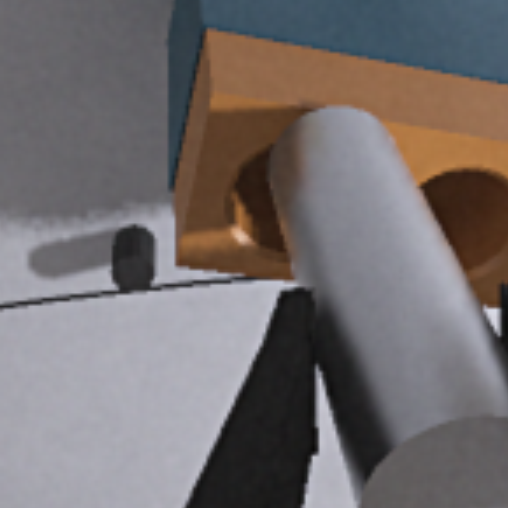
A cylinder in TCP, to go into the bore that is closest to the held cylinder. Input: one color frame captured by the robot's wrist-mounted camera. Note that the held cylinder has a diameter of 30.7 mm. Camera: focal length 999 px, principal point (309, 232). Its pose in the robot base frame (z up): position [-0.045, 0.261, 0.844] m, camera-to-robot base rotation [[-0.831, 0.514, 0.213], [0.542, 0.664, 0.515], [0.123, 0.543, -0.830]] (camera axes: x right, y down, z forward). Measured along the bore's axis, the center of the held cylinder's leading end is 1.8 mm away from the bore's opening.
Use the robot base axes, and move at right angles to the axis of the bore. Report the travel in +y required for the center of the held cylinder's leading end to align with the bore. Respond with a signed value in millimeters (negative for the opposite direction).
4.2

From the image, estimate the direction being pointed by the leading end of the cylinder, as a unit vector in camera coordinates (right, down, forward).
[-0.16, -0.52, 0.84]

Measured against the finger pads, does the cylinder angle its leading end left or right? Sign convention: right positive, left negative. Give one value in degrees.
-9

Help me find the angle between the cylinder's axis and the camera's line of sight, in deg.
30

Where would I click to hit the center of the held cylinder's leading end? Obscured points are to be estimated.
(333, 167)

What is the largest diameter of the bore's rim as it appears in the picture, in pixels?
130

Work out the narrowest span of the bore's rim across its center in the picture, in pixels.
110

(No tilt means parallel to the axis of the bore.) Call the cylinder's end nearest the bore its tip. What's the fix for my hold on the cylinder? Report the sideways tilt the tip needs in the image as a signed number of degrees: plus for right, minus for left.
3°

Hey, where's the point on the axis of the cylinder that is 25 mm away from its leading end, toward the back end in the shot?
(354, 222)

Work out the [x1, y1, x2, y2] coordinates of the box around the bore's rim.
[232, 145, 361, 257]

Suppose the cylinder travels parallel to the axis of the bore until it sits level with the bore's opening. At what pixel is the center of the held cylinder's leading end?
(331, 163)

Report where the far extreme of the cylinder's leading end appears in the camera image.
(345, 221)

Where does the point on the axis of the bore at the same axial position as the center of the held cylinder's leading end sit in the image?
(298, 207)

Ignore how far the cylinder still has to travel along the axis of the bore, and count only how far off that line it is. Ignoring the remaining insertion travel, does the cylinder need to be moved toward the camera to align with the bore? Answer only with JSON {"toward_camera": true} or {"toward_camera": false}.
{"toward_camera": false}

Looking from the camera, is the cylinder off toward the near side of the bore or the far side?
Near side

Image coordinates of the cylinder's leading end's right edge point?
(396, 149)

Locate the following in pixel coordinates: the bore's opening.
(297, 203)

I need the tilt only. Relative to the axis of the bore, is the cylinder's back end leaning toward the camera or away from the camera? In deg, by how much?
1° toward

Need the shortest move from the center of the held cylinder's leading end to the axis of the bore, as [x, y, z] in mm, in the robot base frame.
[12.5, 4.2, 0.0]

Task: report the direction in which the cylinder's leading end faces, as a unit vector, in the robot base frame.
[0.05, 0.00, -1.00]

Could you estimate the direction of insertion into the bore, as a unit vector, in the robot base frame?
[0.00, 0.00, -1.00]
